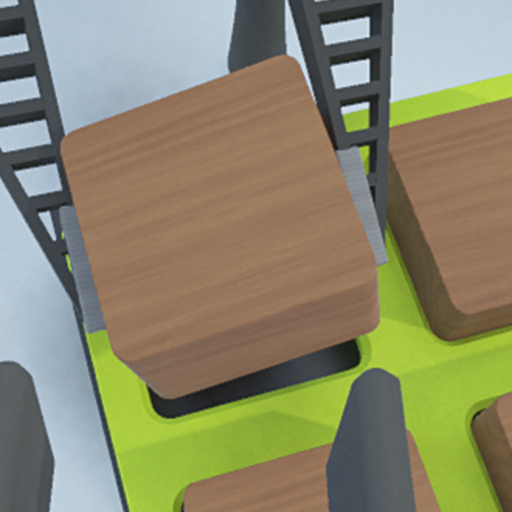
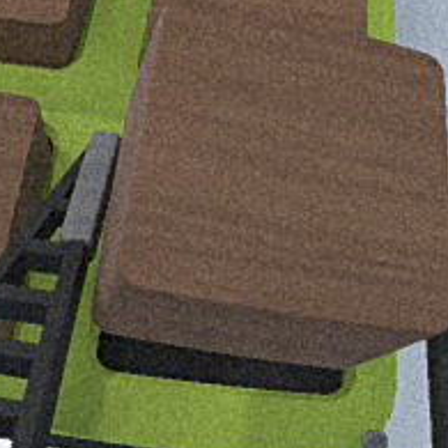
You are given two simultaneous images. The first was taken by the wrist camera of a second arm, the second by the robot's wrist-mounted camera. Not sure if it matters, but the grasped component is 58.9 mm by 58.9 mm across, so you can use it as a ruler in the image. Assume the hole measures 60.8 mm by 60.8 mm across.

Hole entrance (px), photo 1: (232, 291)
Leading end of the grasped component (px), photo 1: (236, 261)
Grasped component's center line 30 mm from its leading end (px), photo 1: (215, 215)
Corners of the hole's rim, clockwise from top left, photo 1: (102, 224), (301, 174), (370, 362), (155, 421)
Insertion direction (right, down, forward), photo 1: [0.00, 0.38, 0.92]
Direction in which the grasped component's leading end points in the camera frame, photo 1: [0.20, 0.33, 0.92]
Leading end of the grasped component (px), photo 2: (242, 223)
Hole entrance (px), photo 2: (231, 264)
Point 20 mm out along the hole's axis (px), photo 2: (239, 236)
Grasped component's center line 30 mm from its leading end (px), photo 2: (290, 170)
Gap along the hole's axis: 24.5 mm
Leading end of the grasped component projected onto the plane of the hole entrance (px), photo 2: (232, 259)
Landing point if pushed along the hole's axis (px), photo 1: (233, 295)
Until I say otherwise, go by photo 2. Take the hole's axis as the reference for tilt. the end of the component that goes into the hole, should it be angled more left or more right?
right
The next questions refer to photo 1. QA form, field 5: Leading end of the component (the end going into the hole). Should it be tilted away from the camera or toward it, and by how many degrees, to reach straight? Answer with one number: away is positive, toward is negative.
-4°
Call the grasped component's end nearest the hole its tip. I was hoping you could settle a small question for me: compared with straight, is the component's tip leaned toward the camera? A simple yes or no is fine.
No
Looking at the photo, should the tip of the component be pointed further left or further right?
It should be pointed further left.
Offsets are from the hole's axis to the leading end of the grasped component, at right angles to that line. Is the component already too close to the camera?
Yes
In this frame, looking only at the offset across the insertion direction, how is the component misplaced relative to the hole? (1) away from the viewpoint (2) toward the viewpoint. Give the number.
2
